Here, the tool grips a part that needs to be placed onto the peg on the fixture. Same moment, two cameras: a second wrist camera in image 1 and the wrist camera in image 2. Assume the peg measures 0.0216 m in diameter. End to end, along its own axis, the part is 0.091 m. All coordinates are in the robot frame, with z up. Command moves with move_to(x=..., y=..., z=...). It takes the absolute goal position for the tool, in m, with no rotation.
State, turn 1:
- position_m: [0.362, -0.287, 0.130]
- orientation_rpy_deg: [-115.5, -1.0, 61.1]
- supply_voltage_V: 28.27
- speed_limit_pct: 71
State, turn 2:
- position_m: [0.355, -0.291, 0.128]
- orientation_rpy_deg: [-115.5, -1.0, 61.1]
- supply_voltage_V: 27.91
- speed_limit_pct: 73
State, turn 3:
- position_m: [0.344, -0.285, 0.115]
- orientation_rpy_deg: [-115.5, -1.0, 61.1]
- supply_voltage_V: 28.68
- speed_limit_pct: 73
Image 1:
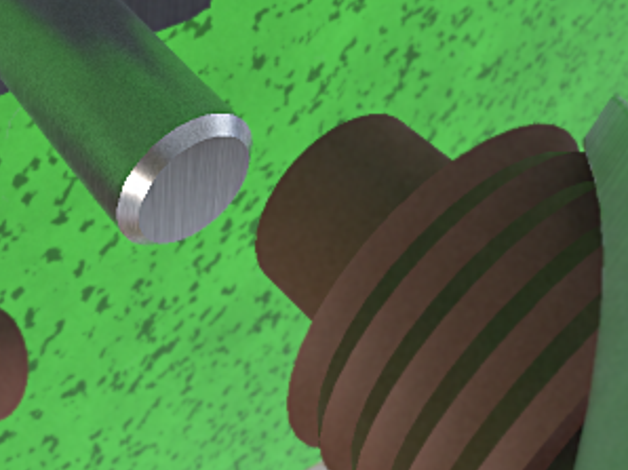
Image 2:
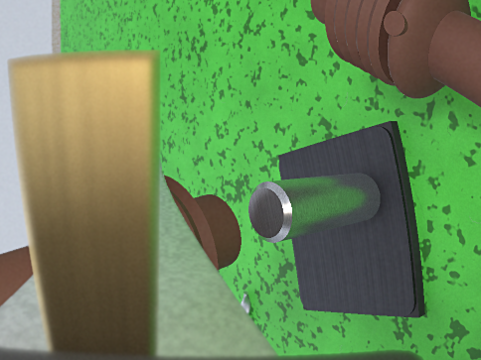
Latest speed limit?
73%

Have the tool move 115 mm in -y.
move_to(x=0.344, y=-0.400, z=0.115)
